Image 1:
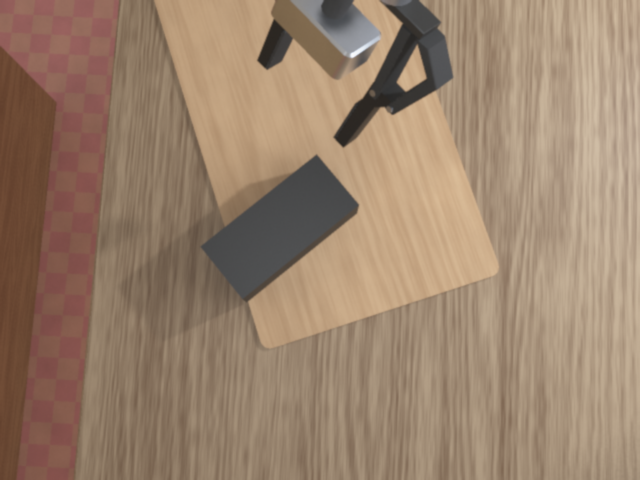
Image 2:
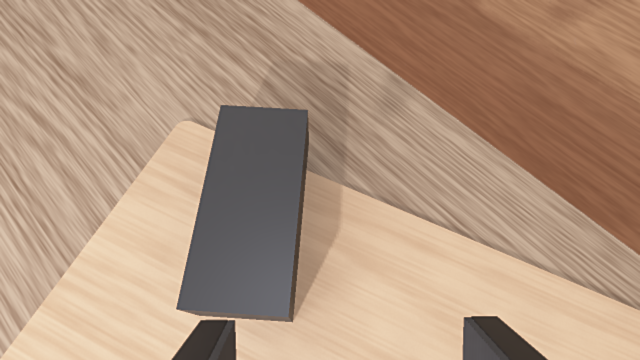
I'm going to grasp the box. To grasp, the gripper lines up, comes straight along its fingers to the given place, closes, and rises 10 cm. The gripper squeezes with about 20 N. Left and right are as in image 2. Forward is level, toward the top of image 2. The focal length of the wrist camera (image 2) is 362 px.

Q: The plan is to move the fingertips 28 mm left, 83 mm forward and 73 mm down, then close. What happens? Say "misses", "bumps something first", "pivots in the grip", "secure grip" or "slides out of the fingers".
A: bumps something first

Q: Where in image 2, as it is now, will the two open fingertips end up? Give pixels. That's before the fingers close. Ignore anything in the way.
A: (226, 188) and (344, 187)

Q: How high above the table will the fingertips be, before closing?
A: 21 mm

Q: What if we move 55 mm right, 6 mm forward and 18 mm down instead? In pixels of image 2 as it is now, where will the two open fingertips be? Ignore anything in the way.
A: (404, 327) and (595, 324)
